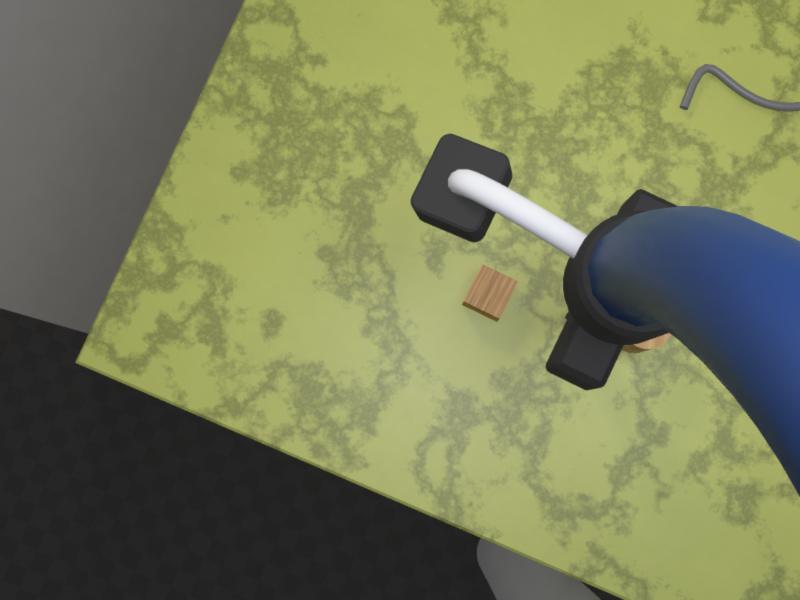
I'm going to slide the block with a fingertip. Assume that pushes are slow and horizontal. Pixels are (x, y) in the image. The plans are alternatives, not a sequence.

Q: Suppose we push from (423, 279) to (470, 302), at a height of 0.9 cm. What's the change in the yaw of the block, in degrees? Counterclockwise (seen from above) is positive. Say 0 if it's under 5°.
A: 18

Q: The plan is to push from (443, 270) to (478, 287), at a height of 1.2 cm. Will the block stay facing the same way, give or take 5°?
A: Yes.

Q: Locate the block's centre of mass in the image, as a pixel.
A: (489, 293)

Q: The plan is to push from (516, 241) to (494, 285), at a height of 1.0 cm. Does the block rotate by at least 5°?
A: No.

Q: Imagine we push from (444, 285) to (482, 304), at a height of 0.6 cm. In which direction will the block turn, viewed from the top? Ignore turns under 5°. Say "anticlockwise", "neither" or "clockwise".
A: anticlockwise

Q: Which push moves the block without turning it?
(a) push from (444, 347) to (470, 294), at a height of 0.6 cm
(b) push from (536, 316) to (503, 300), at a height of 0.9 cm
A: (b)

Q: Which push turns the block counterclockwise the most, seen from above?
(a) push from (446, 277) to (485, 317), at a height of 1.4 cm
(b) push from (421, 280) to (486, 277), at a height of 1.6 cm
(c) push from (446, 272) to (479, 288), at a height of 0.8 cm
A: (a)

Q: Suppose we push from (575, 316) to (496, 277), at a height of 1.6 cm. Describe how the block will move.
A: It slides, and turns counterclockwise by about 40° (seen from above).

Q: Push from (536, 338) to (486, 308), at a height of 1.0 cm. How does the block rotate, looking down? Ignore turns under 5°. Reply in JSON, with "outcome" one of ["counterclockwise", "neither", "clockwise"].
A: {"outcome": "clockwise"}

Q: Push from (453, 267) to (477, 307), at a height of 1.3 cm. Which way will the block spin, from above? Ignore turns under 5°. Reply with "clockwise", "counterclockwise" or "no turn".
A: counterclockwise

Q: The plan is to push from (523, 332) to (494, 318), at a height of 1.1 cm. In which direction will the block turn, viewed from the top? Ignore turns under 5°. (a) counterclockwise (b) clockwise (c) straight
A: b

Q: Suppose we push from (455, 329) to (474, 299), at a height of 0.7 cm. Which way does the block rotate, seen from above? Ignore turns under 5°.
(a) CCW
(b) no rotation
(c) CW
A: c

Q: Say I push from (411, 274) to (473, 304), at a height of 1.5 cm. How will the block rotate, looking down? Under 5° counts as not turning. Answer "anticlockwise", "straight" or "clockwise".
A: anticlockwise

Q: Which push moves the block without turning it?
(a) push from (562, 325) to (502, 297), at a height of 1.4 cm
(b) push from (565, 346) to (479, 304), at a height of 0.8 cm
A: (a)
